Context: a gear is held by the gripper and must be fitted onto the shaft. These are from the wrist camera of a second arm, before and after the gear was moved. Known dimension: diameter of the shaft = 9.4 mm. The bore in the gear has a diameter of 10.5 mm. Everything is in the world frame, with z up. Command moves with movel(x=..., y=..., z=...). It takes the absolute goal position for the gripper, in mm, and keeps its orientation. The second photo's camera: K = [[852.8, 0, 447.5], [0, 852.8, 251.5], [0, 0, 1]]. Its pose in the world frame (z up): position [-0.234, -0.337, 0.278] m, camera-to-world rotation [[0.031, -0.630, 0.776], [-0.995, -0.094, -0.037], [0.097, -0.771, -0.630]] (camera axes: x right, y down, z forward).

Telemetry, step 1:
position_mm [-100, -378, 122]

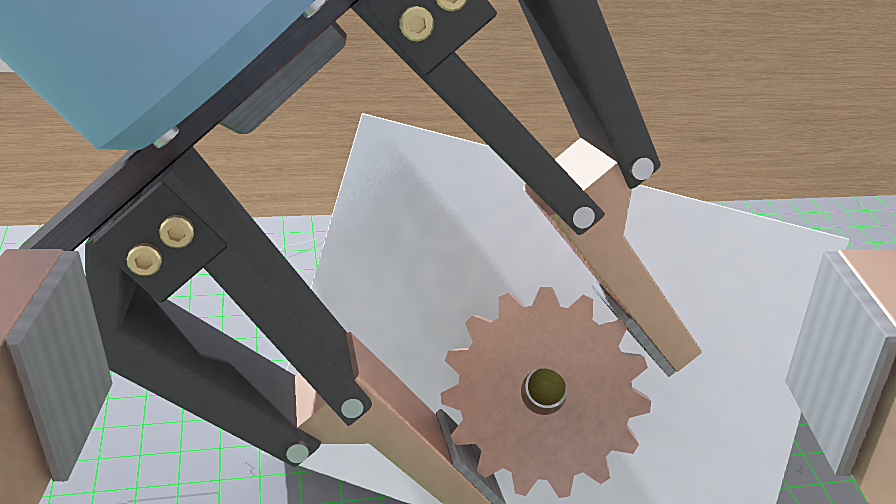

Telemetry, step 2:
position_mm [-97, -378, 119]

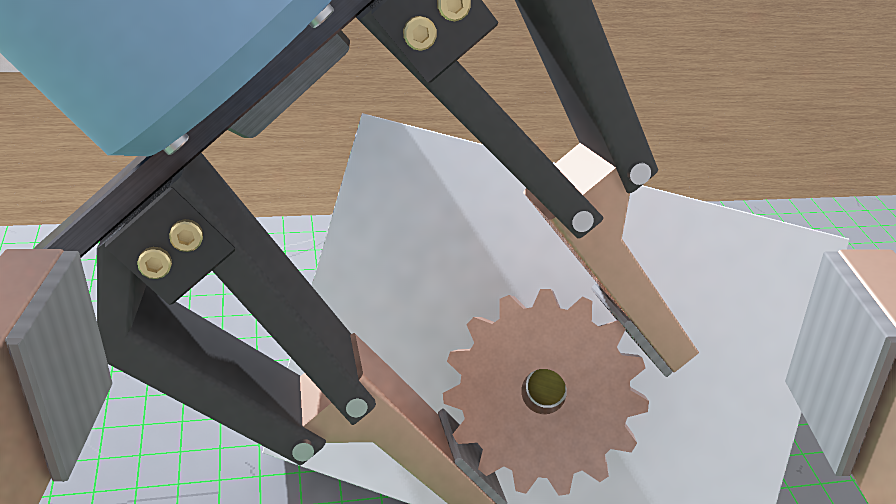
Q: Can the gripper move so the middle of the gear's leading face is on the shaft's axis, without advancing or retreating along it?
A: movel(x=-97, y=-378, z=119)

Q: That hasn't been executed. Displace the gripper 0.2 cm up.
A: movel(x=-97, y=-378, z=121)
